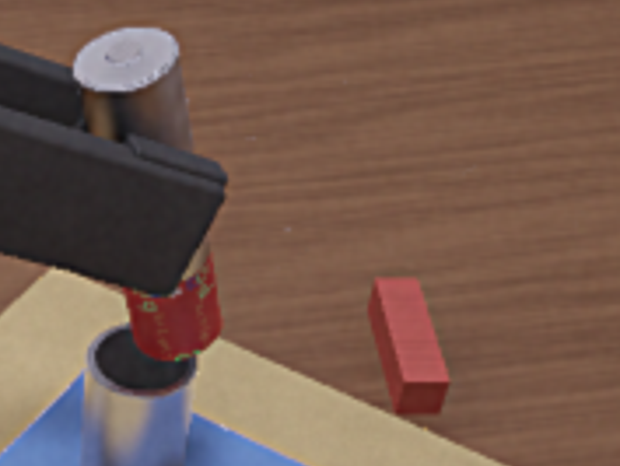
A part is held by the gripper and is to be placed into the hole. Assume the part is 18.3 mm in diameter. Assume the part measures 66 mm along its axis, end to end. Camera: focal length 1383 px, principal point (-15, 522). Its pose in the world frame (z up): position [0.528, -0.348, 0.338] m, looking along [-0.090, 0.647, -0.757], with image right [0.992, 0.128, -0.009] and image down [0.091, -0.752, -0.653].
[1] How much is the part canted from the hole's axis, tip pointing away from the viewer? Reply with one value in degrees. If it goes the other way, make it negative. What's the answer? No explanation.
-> 4
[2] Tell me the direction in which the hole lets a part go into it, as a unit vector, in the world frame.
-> [0.00, 0.00, -1.00]
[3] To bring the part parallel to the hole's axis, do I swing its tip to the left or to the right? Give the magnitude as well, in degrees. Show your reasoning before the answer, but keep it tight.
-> Tip at (177, 330)
50 mm back along its center line: (138, 129)
If it were straight, that would be at (204, 118)
The difference has a component of 64.1 px to the left
At about 5.61 px/mm, that's 64.1 / 5.61 = 11.4 mm
Its upper end leans asin(11.4 / 50) = 13° that way, so its tip points to the right
So: 13 degrees left
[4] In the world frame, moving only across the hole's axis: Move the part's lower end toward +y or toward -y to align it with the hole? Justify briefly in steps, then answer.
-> Move to the right ≈ -6.6 mm, along [1.00, -0.03, 0.00]
Move away from the viewer ≈ -6.2 mm, along [0.03, 1.00, 0.00]
y: -6.6 × -0.03 + -6.2 × 1.0 = -6.0 mm
So: -y
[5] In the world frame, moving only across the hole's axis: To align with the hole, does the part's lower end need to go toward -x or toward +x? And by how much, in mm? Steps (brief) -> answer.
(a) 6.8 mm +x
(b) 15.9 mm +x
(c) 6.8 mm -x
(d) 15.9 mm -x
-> Move to the right ≈ -6.6 mm, along [1.00, -0.03, 0.00]
Move away from the viewer ≈ -6.2 mm, along [0.03, 1.00, 0.00]
x: -6.6 × 1.0 + -6.2 × 0.03 = -6.8 mm
So: c
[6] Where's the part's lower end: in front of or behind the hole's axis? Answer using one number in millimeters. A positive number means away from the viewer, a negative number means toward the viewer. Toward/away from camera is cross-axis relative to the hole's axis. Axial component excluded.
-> 6.2
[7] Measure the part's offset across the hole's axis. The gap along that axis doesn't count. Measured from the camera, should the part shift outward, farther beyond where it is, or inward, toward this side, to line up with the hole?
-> Inward
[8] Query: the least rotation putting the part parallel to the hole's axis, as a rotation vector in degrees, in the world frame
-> [-3, 13, 0]
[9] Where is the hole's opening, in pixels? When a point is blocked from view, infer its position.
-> (142, 358)
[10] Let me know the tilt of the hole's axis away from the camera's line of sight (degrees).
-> 48
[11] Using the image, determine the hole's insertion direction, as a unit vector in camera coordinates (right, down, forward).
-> [0.01, 0.65, 0.76]
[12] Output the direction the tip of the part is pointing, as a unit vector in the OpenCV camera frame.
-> [0.24, 0.61, 0.75]
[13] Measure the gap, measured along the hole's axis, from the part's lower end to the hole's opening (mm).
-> 3.1
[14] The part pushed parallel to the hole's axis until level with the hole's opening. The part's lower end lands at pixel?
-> (176, 341)
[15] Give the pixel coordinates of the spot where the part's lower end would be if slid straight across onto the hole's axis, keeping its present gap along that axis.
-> (143, 346)
